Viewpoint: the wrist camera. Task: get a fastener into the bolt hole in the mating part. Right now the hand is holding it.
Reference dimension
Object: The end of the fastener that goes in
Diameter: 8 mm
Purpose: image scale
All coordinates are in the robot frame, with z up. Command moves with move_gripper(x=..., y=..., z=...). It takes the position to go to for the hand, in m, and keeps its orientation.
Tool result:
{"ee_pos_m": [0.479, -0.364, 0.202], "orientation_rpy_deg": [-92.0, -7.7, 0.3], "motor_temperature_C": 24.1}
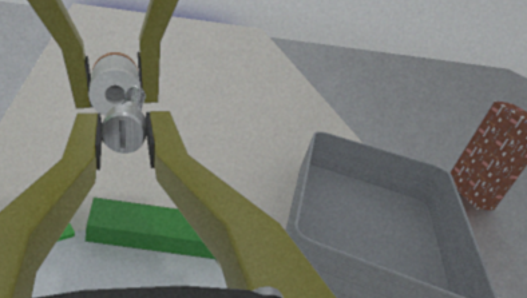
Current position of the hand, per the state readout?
[0.479, -0.364, 0.202]
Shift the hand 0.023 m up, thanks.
move_gripper(x=0.479, y=-0.364, z=0.225)
